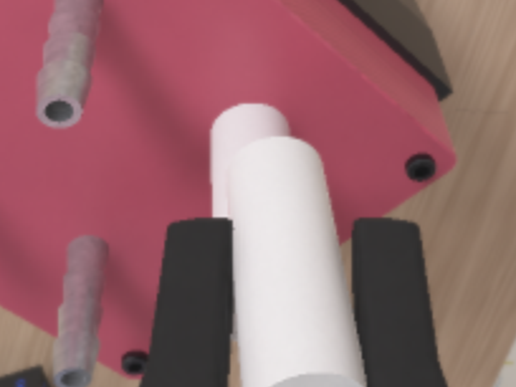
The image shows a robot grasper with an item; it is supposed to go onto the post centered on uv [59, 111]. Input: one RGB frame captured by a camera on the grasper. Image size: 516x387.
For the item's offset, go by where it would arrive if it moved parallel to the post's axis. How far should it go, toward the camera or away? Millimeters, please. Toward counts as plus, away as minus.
+9 mm
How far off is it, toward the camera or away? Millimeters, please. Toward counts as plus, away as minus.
-9 mm
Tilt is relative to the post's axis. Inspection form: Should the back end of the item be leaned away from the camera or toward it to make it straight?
The back end should be leaned 2° away from the camera.
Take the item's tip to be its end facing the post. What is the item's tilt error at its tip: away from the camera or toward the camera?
The tip is off by 2° away from the camera.
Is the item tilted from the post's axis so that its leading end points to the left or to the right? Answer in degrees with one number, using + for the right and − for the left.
-1
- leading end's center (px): (274, 172)
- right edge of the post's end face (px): (81, 111)
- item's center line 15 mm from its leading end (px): (288, 271)
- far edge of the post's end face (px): (59, 128)
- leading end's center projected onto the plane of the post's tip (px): (273, 160)
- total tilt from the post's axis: 3°
